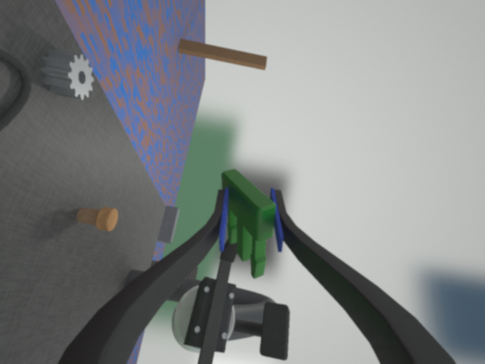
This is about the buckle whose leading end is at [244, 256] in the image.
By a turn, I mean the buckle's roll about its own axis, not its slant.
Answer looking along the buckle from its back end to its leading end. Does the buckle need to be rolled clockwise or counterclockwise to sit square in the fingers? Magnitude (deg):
28.1 degrees clockwise
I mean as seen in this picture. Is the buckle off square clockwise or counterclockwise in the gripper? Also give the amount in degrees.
28.1 degrees counterclockwise
